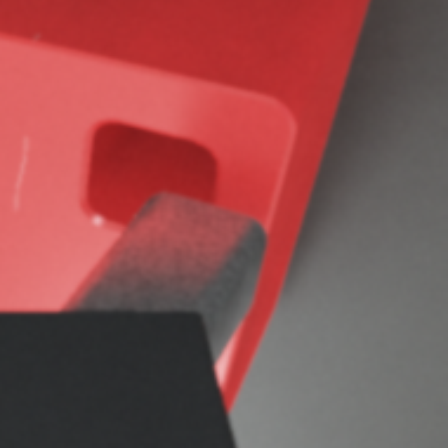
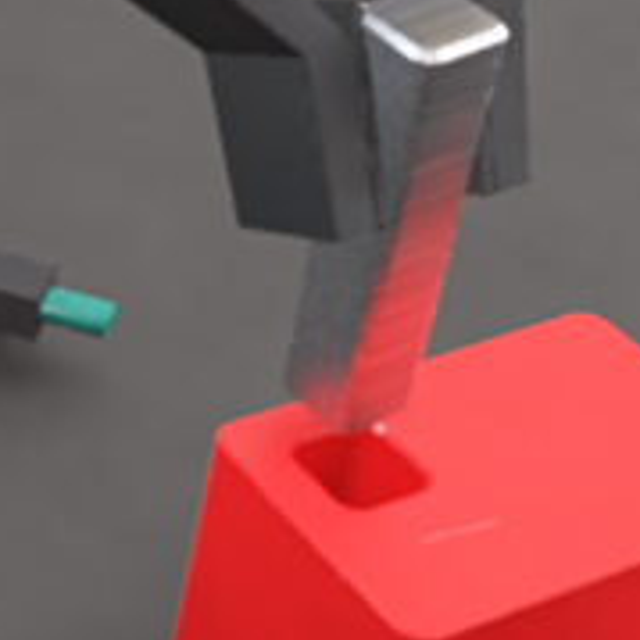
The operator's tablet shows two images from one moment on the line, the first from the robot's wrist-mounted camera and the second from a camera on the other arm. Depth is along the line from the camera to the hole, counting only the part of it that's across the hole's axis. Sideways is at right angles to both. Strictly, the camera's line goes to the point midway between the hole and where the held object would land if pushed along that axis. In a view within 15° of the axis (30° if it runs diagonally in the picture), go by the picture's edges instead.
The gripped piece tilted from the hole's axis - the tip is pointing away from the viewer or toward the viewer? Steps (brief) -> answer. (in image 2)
Tip at [344, 396]
50 mm back along its center line: [411, 102]
If it were straight, that would be at [425, 84]
The difference has a component of 19.3 px toward the viewer
At about 4.03 px/mm, that's 19.3 / 4.03 = 4.8 mm
Its rear end leans asin(4.8 / 50) = 6° that way, so its tip points away from the viewer
Final answer: Away
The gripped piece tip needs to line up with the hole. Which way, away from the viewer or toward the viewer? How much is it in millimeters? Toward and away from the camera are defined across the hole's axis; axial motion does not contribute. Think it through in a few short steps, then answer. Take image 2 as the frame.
Image 2: tip at [344, 396], hole at [359, 464]
Image 1: tip at [201, 250], hole at [146, 186]
Let g be the gap along the axis, d the offset away from image 2's camera, and s the offset to the right in image 2
s ≈ -4.2 mm
In image 2 it looks 8.5 mm out along the axis: 0.77 g + 0.63 d + 0.01 s = 8.5
In image 1 it looks 9.0 mm across the axis (right is positive): 0.87 d - 0.49 s = 9.0
Solving: g = 4.6 mm, d = 8.0 mm
Final answer: 8.0 mm toward
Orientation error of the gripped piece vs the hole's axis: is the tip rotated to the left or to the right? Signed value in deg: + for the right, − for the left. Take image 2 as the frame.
1
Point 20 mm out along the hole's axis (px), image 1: [79, 290]
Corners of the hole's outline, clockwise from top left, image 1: [92, 117], [220, 151], [198, 252], [81, 216]
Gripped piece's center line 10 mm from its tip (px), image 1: [168, 298]
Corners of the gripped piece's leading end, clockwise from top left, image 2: [283, 384], [350, 356], [407, 408], [338, 438]
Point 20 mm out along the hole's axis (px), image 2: [391, 349]
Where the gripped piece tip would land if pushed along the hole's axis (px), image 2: [338, 420]
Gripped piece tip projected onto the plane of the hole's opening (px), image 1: [213, 227]
